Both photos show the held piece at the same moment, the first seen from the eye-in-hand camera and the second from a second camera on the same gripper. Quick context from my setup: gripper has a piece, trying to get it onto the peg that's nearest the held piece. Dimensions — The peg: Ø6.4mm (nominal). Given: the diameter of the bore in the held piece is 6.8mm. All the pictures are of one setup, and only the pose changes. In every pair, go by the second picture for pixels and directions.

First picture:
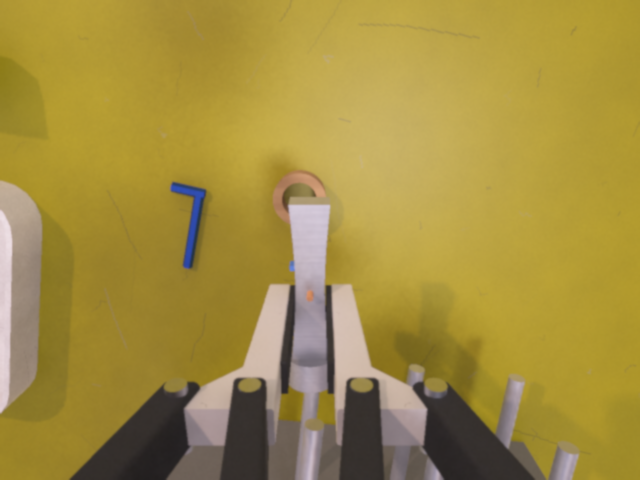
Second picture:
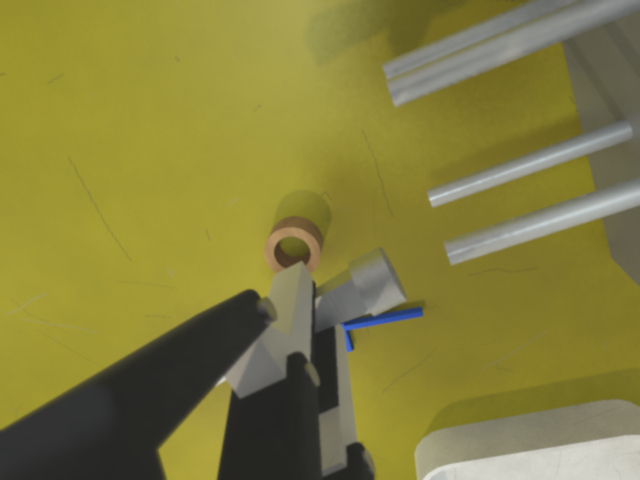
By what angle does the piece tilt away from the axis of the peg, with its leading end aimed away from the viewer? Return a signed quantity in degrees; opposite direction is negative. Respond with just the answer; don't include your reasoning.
2

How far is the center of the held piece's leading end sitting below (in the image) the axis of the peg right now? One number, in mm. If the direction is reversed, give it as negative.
0.7

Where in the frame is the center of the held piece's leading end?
(394, 273)

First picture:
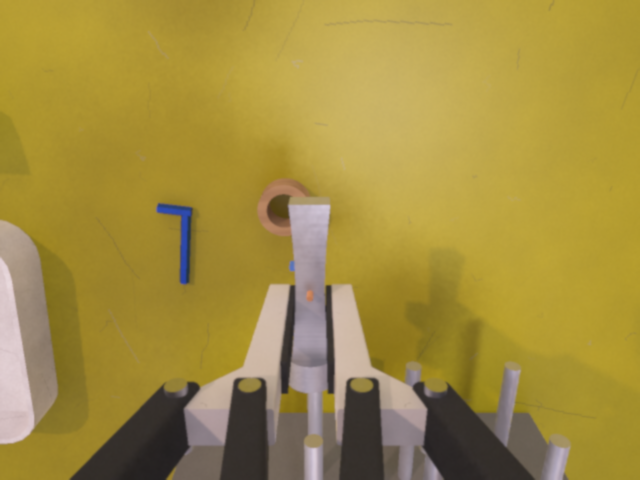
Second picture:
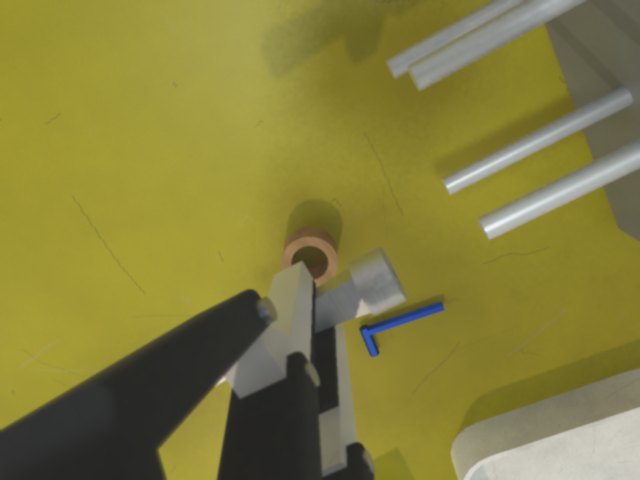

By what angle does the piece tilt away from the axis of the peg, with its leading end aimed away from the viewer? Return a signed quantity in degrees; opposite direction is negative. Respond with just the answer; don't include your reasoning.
0

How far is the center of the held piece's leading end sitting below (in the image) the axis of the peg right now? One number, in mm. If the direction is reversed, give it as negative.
0.2

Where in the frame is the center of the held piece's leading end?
(394, 273)

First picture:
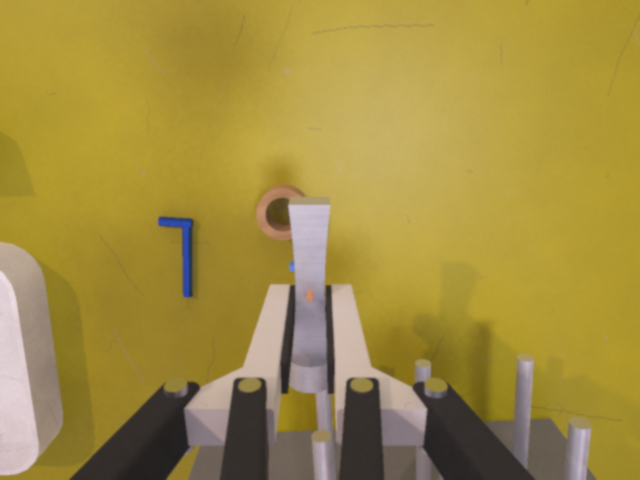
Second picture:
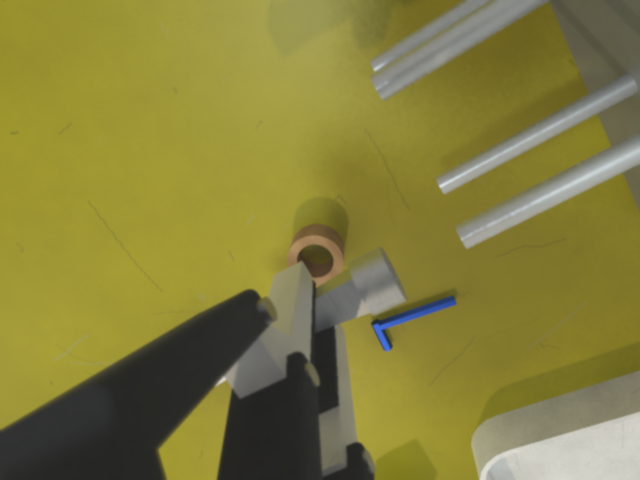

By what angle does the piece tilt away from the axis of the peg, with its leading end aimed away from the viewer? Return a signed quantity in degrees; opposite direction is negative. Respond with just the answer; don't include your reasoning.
7

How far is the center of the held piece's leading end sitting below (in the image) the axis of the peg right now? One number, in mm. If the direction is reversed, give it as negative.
0.5

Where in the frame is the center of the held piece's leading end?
(394, 273)
